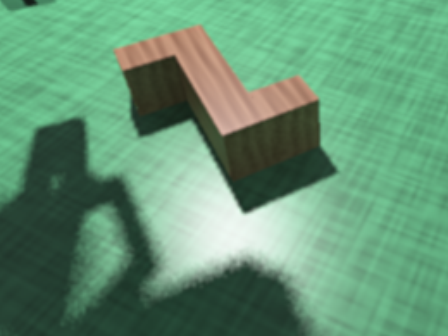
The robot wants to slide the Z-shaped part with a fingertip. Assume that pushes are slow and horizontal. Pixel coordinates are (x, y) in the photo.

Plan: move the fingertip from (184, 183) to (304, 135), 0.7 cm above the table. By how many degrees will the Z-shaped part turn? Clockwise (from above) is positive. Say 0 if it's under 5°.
-40
